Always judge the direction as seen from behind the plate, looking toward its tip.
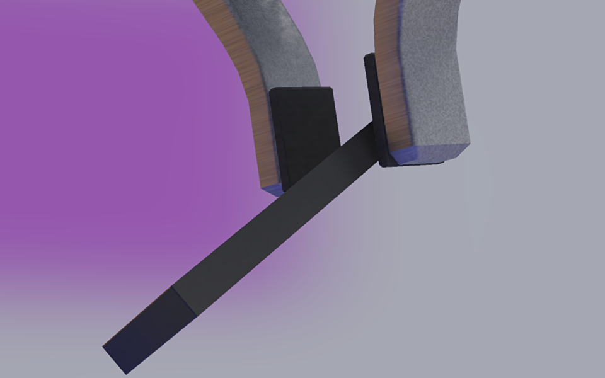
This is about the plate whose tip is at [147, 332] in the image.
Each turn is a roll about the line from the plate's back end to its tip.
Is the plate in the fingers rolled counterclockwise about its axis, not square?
No
